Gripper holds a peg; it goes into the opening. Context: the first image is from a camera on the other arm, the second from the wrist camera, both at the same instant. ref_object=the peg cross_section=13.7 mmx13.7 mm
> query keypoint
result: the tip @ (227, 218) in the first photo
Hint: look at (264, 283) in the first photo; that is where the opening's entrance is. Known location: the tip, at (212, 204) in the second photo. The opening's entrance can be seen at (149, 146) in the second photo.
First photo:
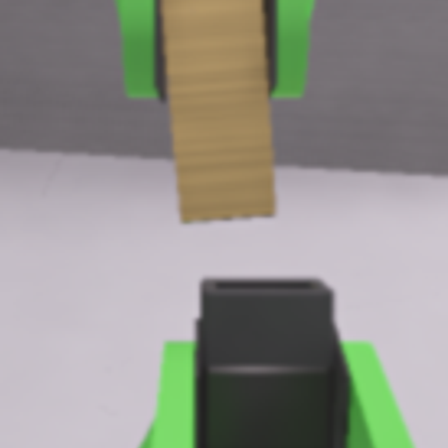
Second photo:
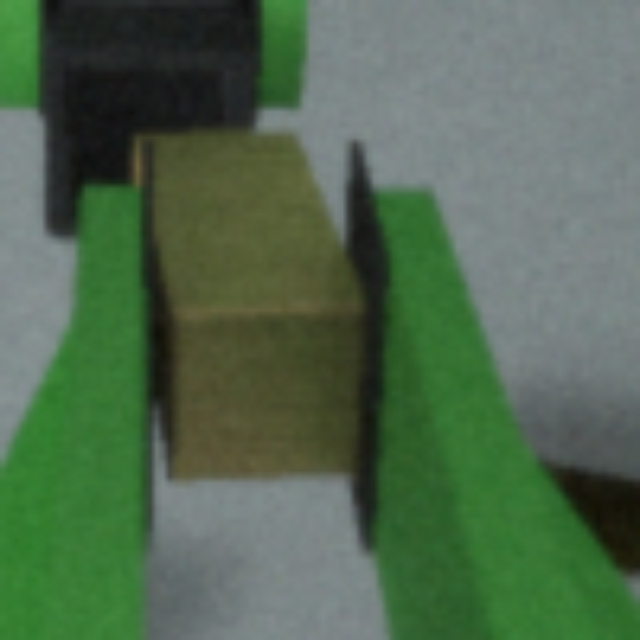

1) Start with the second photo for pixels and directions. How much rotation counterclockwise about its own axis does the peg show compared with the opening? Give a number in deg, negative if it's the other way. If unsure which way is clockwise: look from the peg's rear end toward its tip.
0
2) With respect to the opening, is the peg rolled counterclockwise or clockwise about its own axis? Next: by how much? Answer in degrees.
0 degrees
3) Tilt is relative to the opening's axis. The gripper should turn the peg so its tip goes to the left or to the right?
So the tip goes to the right.
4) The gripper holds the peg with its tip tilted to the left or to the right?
The tip is tilted to the left.
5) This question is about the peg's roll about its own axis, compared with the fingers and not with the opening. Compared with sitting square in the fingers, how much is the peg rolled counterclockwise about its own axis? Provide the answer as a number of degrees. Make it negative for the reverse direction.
0
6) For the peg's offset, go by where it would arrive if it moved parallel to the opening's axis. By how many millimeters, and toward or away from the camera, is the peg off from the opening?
1.7 mm away from the camera.
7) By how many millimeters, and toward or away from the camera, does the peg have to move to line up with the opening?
1.7 mm toward the camera.
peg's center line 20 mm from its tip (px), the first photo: (216, 81)
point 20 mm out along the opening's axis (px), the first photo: (265, 147)
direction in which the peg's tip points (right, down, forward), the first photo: [0.08, 0.99, 0.11]
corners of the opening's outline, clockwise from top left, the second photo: (69, 72), (229, 73), (226, 219), (70, 218)
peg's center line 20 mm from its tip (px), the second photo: (243, 311)
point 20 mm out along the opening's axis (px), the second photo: (150, 242)
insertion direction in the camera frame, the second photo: [0.00, -0.34, 0.94]
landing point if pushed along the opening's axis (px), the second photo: (209, 160)
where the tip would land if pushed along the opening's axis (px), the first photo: (227, 282)
